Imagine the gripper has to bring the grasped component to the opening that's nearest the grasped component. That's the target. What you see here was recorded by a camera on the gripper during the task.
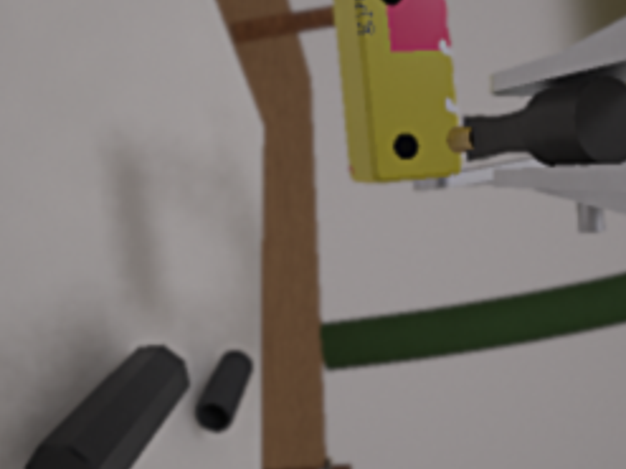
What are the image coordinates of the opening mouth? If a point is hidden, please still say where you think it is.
(406, 146)

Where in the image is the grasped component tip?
(458, 140)

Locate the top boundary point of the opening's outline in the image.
(404, 132)

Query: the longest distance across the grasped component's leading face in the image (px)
28

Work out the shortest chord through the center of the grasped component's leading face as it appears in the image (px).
25

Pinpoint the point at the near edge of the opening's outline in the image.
(393, 147)

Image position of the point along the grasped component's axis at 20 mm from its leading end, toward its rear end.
(516, 132)

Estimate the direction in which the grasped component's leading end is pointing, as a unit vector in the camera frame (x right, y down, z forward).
[-0.25, -0.02, 0.97]

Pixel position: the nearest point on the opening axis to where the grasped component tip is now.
(451, 141)

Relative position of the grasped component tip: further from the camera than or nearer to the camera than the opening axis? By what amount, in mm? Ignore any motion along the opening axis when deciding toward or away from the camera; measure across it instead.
1 mm further

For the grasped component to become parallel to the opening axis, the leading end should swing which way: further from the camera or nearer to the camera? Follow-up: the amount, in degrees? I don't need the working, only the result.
0.0°

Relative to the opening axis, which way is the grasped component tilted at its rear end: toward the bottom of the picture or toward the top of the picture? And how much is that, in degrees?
0.6° up
